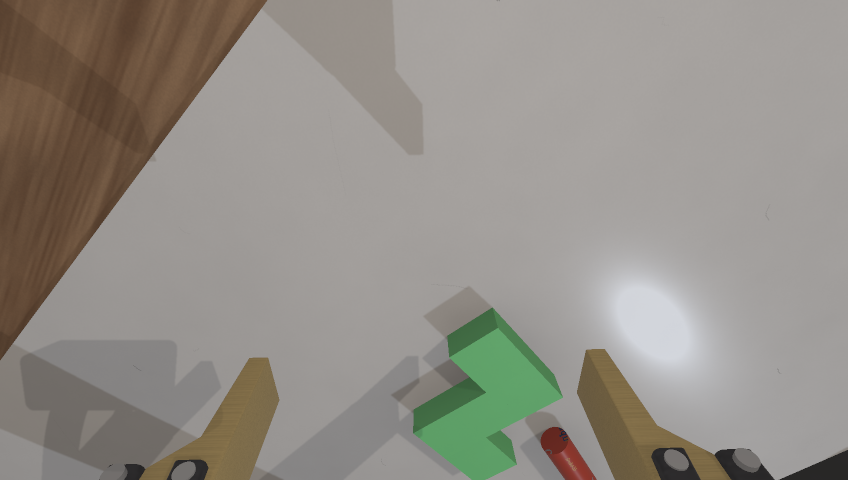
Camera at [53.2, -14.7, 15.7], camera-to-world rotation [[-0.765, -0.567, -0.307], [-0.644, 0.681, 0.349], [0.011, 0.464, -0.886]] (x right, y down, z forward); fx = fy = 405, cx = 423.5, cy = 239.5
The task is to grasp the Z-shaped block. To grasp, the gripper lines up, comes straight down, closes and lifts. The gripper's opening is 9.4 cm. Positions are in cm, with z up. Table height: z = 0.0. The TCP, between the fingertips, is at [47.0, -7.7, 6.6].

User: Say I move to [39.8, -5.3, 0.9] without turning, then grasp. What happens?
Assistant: It's held firmly, and lifts cleanly.

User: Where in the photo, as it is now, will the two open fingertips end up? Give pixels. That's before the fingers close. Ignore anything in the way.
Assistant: [410, 384] and [596, 379]

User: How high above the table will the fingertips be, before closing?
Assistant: 0.9 cm

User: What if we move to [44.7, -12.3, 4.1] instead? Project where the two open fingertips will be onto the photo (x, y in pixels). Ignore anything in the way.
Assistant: [427, 275] and [704, 268]

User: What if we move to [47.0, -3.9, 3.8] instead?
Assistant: [248, 377] and [483, 371]

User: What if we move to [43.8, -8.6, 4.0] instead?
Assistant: [381, 350] and [630, 344]
